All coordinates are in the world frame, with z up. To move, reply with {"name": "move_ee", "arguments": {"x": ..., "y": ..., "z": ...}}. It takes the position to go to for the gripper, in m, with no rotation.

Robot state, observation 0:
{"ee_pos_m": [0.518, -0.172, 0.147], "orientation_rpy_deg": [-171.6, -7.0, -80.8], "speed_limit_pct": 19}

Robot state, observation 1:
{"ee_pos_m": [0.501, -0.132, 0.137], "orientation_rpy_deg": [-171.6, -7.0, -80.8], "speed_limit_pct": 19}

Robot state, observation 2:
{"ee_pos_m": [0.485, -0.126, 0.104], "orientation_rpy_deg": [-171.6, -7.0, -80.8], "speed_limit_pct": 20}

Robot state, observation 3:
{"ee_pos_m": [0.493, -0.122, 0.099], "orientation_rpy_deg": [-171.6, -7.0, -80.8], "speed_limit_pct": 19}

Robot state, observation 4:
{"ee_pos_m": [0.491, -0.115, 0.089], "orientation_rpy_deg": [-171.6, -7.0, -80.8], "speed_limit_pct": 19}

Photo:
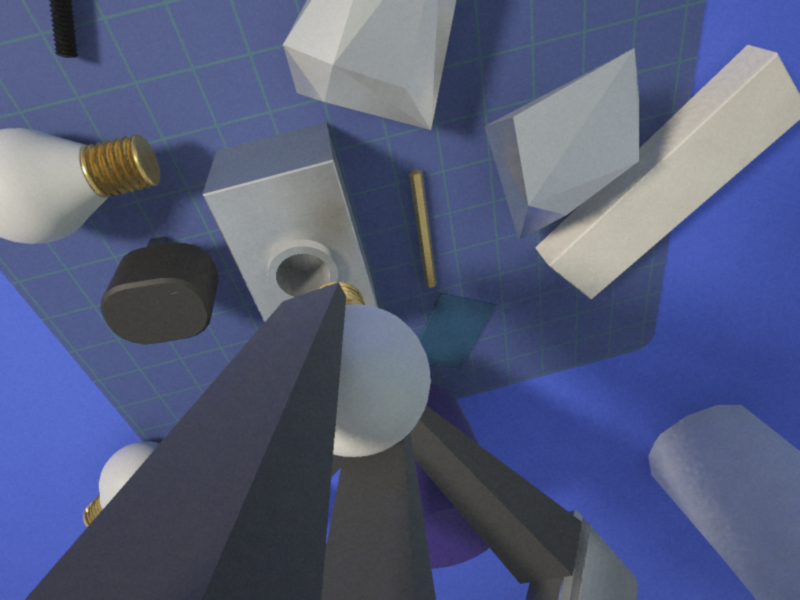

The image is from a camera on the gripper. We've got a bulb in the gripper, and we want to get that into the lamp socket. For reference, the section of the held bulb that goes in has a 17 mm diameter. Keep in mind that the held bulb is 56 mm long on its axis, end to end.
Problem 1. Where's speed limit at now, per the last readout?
19%
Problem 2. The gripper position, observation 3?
[0.493, -0.122, 0.099]
